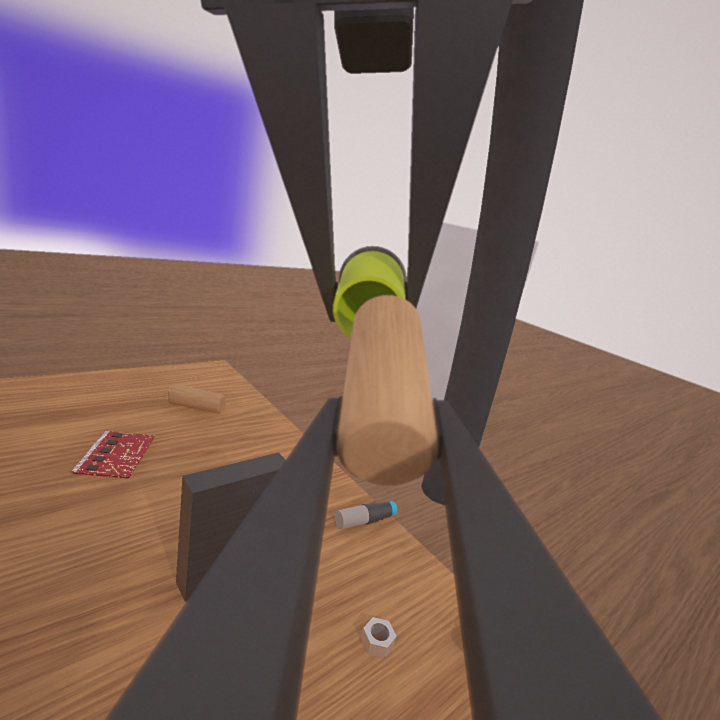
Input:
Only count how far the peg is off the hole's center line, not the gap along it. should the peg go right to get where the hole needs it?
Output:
no
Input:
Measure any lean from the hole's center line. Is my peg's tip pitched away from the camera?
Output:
No.
